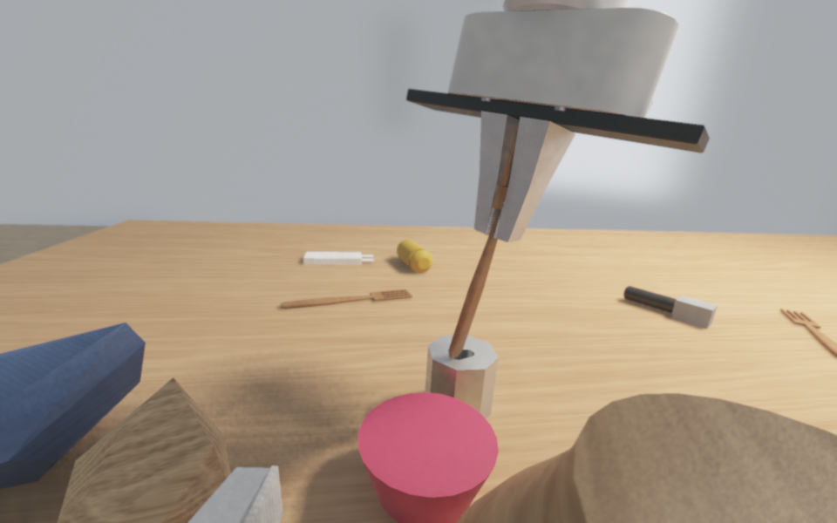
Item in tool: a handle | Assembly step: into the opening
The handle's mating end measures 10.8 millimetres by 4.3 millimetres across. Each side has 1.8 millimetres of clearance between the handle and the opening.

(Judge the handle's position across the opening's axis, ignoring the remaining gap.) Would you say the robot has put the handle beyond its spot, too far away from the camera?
No
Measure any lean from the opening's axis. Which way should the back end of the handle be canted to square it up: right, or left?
It should be canted left.
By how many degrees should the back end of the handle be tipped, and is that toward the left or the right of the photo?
11°, toward the left.
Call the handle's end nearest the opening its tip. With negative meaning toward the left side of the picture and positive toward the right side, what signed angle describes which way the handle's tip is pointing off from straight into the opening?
-11°
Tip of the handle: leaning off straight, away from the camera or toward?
Away
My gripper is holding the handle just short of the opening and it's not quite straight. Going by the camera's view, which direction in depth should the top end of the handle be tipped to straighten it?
Away from the camera
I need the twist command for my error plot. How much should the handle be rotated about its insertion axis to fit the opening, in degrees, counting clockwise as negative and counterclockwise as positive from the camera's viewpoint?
-18°
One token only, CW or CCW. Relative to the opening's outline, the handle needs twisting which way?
CW
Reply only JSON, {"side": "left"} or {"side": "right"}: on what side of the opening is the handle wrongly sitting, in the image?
{"side": "left"}
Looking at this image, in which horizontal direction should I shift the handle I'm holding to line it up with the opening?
To the right.
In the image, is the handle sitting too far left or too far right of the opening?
Left
